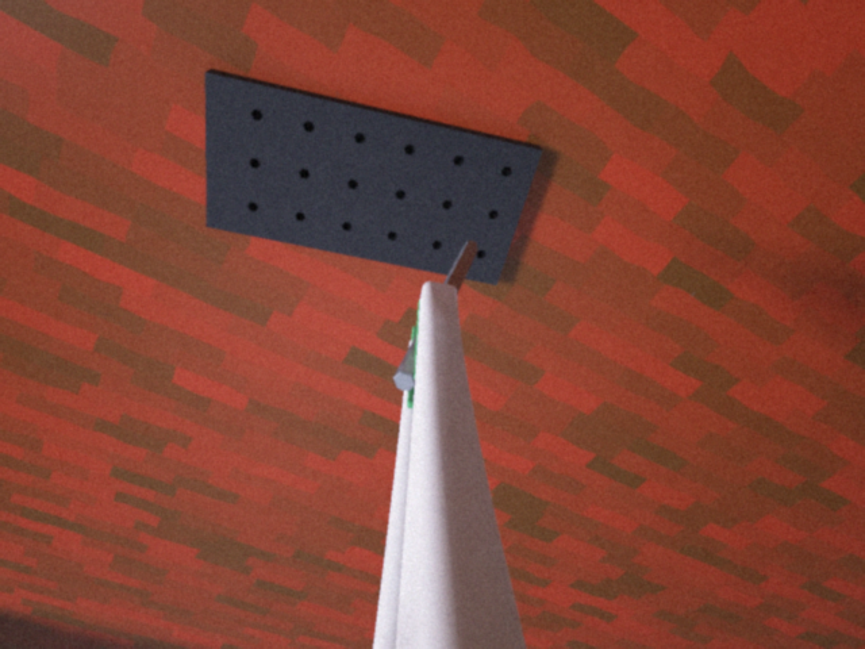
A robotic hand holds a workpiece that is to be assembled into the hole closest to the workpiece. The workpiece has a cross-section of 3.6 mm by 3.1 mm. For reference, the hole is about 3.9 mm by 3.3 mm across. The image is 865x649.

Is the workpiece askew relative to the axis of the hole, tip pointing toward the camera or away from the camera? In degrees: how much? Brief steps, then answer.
Tip at (471, 246)
50 mm back along its center line: (425, 338)
If it were straight, that would be at (483, 380)
The difference has a component of 40.5 px toward the camera
At about 4.58 px/mm, that's 40.5 / 4.58 = 8.8 mm
Its back end leans asin(8.8 / 50) = 10° that way, so its tip points away from the camera
Answer: away, 10°

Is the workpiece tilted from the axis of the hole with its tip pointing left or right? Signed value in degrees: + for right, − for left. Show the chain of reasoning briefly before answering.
Tip at (471, 246)
50 mm back along its center line: (425, 338)
If it were straight, that would be at (483, 380)
The difference has a component of 53.0 px left
At about 5.86 px/mm, that's 53.0 / 5.86 = 9.0 mm
Its back end leans asin(9.0 / 50) = 10° that way, so its tip points right
Answer: 10

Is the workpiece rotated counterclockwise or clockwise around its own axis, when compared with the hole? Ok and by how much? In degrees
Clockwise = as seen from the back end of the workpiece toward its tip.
Hard to tell from this view: probably between 9° clockwise and 21° counterclockwise. A closer look or another angle would help.

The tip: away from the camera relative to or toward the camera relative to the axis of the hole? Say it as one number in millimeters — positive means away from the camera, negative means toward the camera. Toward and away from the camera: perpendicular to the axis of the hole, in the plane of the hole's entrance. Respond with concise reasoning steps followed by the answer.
Tip at (471, 246), hole at (458, 160)
Gap along the axis ≈ 57.7 mm
Pushed straight in, it lands at (463, 165)
Its miss has a component of 5.3 px away from the camera
Scale that way ≈ 2.98 px/mm
Offset = 5.3 / 2.98 = 1.8 mm
Answer: 1.8

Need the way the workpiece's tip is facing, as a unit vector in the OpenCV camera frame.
[0.21, -0.43, 0.88]

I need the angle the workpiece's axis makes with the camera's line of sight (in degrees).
20°

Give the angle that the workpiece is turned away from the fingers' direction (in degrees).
15°

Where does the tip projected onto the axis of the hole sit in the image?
(464, 241)

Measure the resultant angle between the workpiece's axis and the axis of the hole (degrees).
15°
